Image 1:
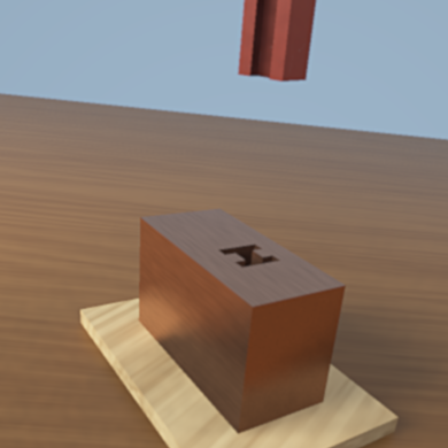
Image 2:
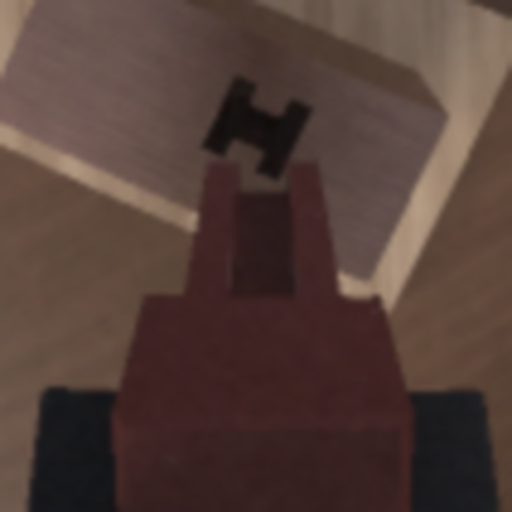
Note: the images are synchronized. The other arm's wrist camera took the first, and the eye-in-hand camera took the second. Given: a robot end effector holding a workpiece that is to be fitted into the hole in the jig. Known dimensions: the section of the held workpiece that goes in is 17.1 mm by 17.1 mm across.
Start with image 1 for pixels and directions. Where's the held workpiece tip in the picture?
[272, 77]
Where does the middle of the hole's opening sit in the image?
[249, 255]
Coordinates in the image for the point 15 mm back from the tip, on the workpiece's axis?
[277, 29]
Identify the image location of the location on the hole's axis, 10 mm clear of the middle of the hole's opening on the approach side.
[251, 231]
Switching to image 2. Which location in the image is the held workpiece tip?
[262, 214]
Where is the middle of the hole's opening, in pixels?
[257, 128]
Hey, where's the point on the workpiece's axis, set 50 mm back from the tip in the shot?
[262, 337]
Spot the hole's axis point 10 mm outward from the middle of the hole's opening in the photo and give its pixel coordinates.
[257, 139]
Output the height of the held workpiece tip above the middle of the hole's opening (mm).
66 mm
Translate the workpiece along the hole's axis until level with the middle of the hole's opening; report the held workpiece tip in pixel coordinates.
[260, 120]
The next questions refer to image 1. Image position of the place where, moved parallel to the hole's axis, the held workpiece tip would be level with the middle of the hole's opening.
[253, 254]
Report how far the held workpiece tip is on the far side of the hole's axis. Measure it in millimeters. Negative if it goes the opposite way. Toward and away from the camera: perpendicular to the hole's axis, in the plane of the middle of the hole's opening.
1
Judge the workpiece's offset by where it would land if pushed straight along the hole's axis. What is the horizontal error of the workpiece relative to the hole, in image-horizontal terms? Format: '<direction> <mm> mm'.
right 2 mm
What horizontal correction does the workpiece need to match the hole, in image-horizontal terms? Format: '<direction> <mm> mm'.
left 2 mm
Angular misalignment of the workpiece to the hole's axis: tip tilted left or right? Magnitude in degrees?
0°
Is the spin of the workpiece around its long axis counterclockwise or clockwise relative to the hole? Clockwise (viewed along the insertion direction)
Counterclockwise
